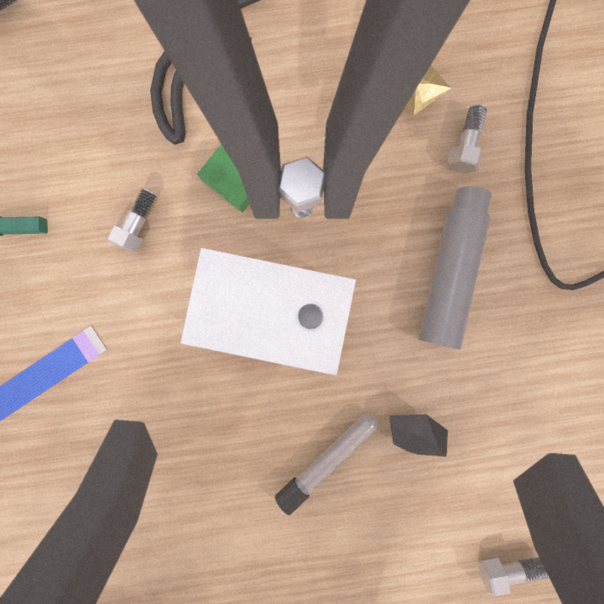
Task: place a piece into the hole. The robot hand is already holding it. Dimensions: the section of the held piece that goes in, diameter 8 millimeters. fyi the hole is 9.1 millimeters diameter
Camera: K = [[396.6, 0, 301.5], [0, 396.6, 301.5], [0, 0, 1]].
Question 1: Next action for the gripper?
Shift the piece 3.0 mm right and 37.4 mm down in the image. Then guide it straight in.
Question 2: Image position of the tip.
x=301, y=207
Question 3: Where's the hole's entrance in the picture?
x=310, y=316
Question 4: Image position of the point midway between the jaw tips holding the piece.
x=302, y=192
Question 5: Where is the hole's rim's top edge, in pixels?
x=310, y=303
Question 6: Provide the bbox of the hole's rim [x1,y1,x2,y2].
[297, 303, 323, 329]
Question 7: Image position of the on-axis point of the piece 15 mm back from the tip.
x=301, y=194
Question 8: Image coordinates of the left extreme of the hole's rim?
x=297, y=316
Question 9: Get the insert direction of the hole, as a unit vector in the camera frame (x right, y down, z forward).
[0.00, 0.03, 1.00]
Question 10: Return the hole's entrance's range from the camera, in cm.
13.9 cm
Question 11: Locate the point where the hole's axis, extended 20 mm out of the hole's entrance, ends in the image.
x=312, y=316
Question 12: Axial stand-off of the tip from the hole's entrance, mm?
Hard to tell when looking along the axis: probably 0 to 10 mm. A side view would settle it.
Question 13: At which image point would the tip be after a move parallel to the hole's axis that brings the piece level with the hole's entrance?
x=301, y=210
